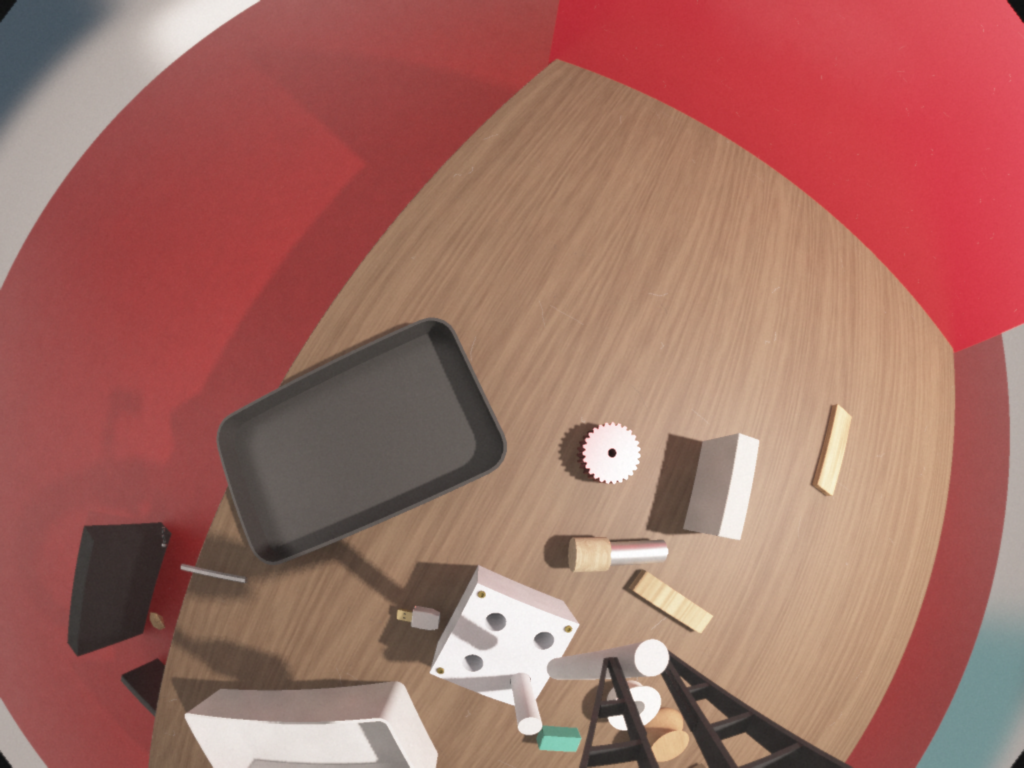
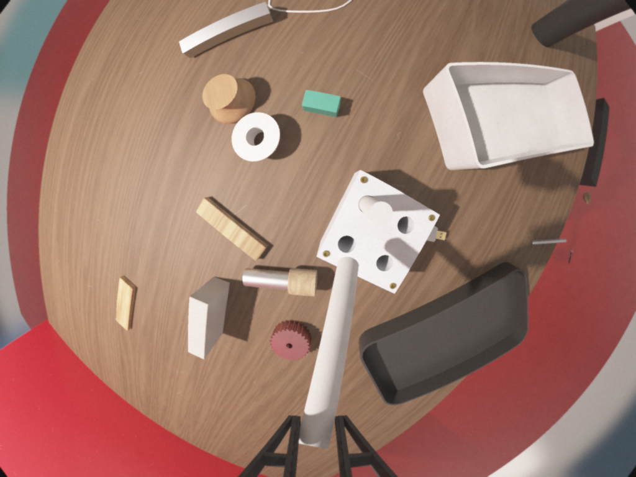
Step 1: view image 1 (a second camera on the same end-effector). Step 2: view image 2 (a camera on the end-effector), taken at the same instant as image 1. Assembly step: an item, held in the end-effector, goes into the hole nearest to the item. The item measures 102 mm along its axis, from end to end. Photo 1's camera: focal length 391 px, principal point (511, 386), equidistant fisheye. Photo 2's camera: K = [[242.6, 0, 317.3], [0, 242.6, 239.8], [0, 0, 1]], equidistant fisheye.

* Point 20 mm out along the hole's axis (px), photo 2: (347, 251)

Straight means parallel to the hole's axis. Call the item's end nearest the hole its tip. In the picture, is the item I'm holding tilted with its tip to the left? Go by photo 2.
No

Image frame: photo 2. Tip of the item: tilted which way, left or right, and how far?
8° to the right
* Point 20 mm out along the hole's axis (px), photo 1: (548, 653)
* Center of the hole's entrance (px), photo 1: (543, 640)

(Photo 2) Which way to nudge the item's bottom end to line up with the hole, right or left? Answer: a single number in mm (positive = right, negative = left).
0.8

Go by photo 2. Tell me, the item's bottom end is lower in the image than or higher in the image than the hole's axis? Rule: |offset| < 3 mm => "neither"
neither
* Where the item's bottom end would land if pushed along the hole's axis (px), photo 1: (545, 639)
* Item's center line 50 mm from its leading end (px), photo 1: (592, 665)
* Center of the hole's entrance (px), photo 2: (346, 244)
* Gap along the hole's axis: 43.7 mm
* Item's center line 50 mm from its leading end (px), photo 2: (335, 338)

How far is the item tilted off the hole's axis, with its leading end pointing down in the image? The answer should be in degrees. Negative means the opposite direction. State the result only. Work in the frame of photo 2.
-28

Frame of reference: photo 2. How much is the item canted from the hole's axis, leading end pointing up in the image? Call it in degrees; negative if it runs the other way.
28
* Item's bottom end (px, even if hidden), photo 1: (557, 668)
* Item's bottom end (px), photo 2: (348, 263)
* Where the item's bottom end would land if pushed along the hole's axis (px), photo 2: (345, 245)

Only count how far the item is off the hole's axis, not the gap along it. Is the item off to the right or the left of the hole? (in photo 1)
It's off to the right.

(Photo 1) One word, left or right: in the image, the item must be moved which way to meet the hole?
left
